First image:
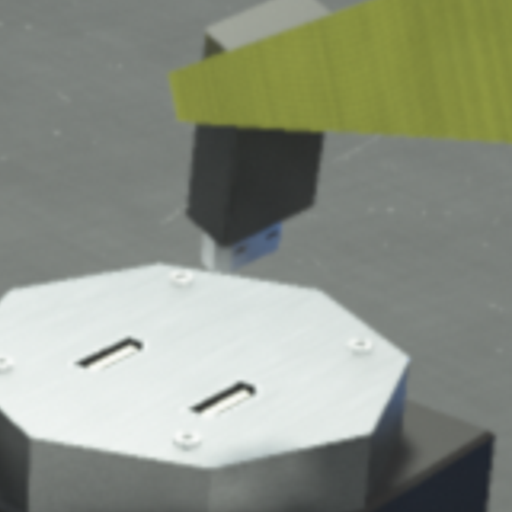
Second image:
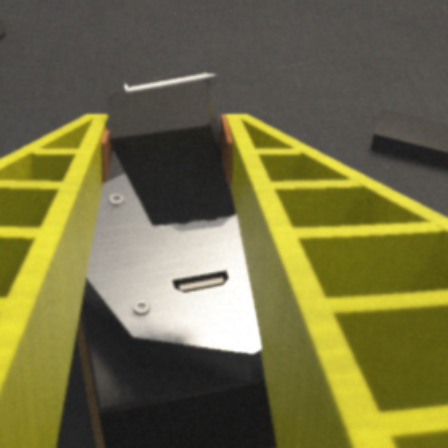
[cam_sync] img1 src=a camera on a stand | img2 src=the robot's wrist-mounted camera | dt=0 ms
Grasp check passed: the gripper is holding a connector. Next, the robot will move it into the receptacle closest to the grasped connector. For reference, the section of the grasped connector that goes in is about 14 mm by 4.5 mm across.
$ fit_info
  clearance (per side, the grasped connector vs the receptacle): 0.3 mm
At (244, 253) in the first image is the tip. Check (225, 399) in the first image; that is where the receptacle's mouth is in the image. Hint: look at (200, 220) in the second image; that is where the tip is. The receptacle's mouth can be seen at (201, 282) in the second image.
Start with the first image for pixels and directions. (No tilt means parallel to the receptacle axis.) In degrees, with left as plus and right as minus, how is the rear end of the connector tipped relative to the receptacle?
-2.5°
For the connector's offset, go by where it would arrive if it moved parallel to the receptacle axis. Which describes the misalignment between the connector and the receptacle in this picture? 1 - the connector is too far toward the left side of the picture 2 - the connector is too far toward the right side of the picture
2
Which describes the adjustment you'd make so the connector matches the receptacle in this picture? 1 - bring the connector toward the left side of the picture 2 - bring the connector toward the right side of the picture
1
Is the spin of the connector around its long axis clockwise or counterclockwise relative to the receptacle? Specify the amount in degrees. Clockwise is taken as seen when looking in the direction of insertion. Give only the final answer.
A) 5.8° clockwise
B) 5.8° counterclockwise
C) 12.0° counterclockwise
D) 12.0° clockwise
D
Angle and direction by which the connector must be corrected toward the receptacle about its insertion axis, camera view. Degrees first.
12.0° counterclockwise
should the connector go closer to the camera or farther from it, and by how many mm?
farther from the camera, 3.0 mm
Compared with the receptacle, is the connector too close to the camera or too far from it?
Too close
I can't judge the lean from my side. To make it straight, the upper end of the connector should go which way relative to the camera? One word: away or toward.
away
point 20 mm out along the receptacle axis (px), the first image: (232, 286)
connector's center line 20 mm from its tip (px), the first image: (257, 158)
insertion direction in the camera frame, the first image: [-0.10, 0.90, 0.43]
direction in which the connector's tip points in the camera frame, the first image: [-0.15, 0.70, 0.70]
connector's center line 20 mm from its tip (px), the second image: (183, 178)
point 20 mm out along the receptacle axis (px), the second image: (202, 230)
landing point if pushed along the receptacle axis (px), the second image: (198, 292)
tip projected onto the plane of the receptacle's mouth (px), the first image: (235, 408)
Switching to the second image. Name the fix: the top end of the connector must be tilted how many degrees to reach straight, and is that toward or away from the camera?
16.6 degrees away from the camera
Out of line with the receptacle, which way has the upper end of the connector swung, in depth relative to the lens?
Toward the lens
